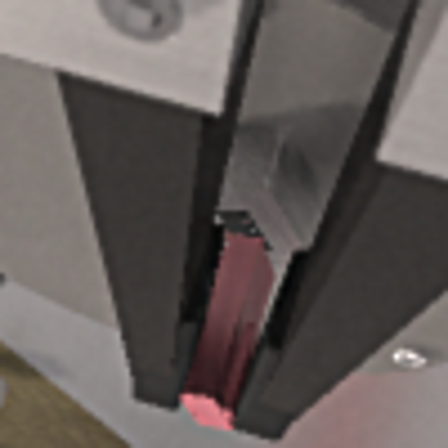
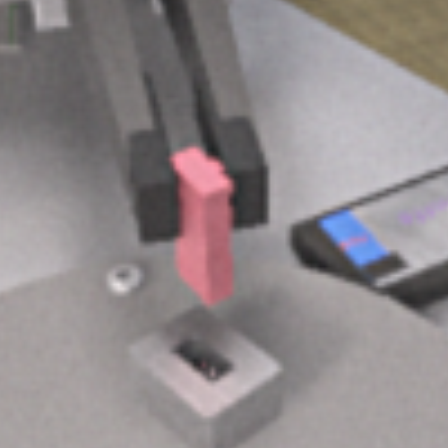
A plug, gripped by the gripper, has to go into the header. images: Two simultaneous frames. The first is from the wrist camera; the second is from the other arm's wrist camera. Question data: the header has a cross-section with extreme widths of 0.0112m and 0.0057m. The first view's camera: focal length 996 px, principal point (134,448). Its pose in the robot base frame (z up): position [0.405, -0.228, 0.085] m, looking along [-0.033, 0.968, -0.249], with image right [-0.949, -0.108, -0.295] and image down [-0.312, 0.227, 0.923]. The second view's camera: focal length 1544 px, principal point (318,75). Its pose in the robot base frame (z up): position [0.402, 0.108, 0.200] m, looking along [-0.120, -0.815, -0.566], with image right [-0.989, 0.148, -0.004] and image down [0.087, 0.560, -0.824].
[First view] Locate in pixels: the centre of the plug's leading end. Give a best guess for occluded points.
(253,254)

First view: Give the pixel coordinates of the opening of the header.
(243,231)

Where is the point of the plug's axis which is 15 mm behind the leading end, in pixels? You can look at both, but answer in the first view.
(225,345)

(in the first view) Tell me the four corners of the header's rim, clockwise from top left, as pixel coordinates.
(214,211), (247,211), (272,250), (240,249)

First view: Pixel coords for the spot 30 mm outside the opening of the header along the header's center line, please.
(190,403)

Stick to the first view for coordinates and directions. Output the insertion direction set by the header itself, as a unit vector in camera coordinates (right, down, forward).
[0.29, -0.92, 0.25]

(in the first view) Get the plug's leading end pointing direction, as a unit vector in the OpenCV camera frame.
[0.29, -0.92, 0.25]

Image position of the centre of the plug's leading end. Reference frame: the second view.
(205,284)

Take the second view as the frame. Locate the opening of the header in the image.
(203,358)

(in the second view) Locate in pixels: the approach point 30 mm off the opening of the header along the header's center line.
(195,225)

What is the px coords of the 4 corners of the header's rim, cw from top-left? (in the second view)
(170,350), (195,334), (237,367), (212,384)

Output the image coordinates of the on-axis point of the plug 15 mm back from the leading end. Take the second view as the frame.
(201,218)

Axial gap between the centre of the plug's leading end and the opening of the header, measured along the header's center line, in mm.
8.2 mm

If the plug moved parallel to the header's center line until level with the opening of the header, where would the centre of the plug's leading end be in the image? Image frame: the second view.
(207,319)

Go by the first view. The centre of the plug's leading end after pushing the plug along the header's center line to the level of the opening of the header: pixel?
(267,206)

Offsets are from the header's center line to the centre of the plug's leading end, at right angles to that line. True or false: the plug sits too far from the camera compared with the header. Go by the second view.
True

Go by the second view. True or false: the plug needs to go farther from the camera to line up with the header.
False

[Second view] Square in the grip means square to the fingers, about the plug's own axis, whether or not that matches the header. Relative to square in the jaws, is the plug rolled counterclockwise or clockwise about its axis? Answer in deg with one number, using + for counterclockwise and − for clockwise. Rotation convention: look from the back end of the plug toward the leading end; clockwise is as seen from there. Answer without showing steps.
21

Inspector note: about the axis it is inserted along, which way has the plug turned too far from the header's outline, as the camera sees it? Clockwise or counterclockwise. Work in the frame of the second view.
clockwise

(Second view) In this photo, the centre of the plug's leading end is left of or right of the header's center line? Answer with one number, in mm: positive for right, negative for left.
1.2

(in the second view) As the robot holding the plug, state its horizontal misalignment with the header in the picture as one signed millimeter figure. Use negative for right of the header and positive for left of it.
-1.2 mm

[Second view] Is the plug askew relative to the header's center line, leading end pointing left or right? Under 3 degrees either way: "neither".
neither

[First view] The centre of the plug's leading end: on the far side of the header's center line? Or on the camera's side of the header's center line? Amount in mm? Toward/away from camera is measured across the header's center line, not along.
9.5 mm to the camera's side

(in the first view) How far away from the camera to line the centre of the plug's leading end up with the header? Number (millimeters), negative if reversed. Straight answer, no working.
9.5
